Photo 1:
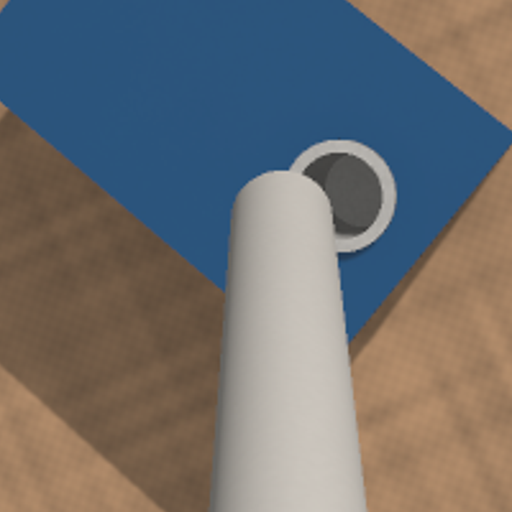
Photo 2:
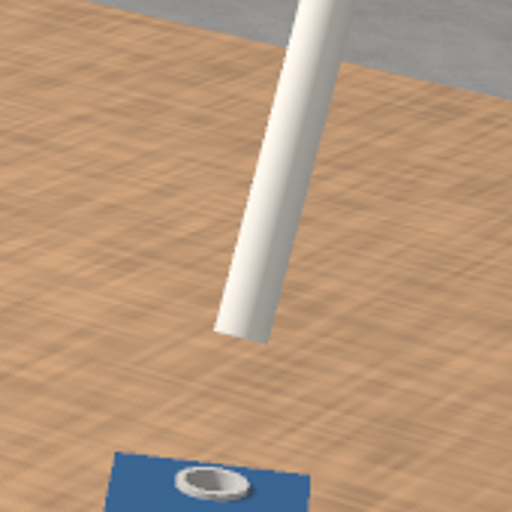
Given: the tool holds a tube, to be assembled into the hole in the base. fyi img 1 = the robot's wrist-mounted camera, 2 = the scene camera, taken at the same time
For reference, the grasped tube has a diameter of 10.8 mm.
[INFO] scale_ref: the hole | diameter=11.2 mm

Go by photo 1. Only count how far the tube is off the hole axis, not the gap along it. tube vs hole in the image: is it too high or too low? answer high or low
low
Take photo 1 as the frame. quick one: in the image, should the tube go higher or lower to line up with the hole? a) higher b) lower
a
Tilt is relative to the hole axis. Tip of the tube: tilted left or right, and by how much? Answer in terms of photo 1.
Left by 10°
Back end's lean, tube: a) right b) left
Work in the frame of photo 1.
a
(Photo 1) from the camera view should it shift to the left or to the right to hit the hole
to the right
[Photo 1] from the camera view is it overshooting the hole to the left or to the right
to the left
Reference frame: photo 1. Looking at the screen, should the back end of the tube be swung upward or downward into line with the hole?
upward
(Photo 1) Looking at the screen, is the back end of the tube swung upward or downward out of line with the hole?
downward
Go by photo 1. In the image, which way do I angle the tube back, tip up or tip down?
Tip down
